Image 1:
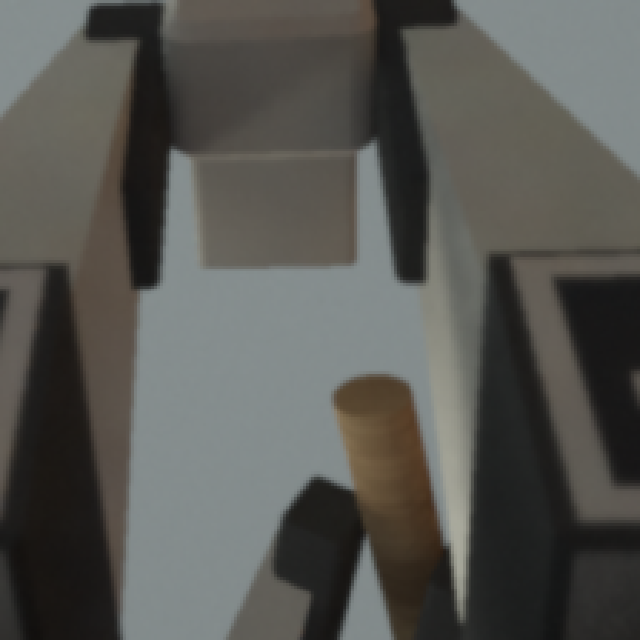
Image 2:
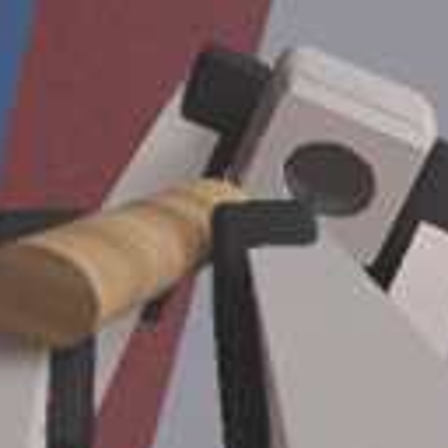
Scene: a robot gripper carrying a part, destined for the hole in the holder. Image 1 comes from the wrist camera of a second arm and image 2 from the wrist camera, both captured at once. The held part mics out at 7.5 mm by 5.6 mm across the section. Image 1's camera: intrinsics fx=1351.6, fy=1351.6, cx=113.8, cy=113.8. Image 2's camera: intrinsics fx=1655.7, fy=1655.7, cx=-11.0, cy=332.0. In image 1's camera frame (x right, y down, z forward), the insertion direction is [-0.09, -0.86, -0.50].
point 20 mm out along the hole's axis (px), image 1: (282, 397)
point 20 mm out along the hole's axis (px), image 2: (325, 231)
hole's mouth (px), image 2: (328, 180)
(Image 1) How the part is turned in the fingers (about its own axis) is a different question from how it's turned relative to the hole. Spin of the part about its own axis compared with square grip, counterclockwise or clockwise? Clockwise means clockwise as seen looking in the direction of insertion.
clockwise
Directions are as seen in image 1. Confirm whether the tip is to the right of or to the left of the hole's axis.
right
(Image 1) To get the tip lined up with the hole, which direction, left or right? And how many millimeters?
8.4 mm left
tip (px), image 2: (213, 215)
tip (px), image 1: (372, 395)
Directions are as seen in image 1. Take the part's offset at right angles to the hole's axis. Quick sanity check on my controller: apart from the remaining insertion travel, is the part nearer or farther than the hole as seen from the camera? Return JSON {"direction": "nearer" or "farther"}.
{"direction": "nearer"}
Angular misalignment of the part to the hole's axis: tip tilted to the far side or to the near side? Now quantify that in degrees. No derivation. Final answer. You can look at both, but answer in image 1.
3.7 degrees to the near side
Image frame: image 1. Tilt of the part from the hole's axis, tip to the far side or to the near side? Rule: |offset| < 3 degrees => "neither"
near side
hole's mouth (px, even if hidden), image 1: (275, 228)
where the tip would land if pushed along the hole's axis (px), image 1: (372, 245)
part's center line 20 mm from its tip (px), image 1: (404, 535)
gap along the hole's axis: 17.2 mm
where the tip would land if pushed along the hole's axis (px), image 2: (228, 173)
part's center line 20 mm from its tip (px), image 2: (153, 242)
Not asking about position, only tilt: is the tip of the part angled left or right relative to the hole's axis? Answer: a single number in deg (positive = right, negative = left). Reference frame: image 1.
-9.6
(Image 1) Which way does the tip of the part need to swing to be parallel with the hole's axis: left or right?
right
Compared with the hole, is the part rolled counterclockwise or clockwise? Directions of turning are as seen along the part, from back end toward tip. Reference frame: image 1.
counterclockwise
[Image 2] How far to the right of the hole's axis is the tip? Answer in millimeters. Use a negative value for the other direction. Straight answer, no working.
-8.9
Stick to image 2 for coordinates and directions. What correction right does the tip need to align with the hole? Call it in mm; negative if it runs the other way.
8.9
